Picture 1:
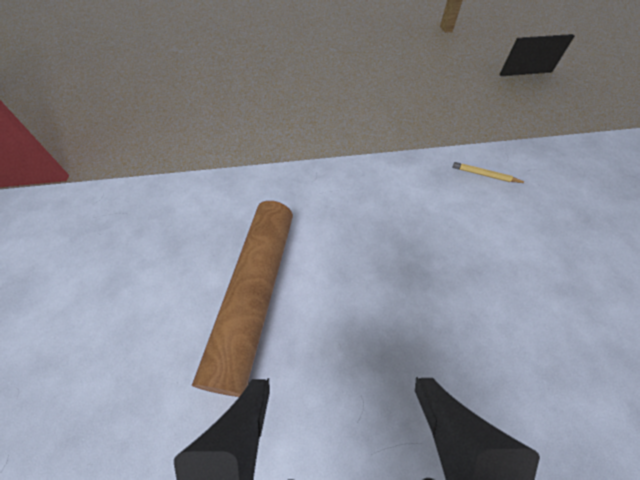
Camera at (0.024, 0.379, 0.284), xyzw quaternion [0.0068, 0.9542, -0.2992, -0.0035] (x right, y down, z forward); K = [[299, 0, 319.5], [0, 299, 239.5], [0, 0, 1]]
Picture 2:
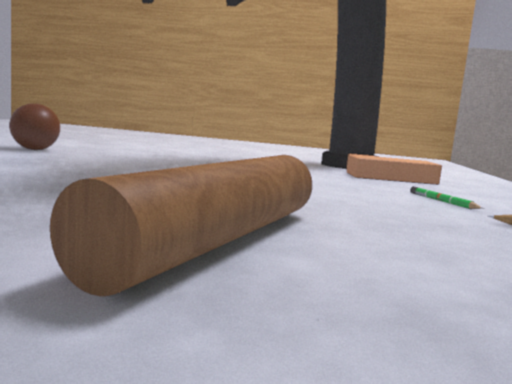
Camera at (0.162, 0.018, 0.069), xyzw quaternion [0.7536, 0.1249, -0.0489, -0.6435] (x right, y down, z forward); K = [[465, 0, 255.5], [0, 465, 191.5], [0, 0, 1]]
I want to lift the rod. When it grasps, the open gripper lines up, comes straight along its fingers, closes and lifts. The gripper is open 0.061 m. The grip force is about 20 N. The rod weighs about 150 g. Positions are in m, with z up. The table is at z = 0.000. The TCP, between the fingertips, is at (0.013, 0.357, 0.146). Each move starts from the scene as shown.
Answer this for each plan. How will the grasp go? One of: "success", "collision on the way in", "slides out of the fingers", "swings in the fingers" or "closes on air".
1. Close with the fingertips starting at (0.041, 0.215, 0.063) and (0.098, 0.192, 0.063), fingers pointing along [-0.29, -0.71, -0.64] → closes on air
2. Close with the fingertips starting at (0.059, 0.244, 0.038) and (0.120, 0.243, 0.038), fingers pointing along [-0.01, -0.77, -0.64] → slides out of the fingers
